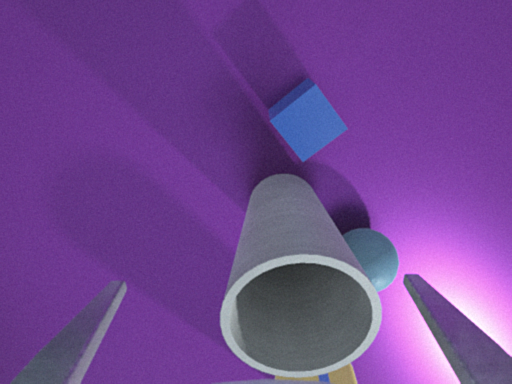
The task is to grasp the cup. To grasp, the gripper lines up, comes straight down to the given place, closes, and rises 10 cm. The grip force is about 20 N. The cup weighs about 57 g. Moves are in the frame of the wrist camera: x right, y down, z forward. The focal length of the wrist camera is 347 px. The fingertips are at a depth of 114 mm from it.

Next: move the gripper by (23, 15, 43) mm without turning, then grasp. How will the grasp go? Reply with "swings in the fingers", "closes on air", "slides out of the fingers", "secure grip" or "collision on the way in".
secure grip

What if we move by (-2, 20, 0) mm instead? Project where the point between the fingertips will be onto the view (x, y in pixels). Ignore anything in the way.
(258, 343)

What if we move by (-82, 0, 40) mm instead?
(76, 258)

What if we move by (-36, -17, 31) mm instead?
(175, 220)

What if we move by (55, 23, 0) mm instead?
(432, 352)
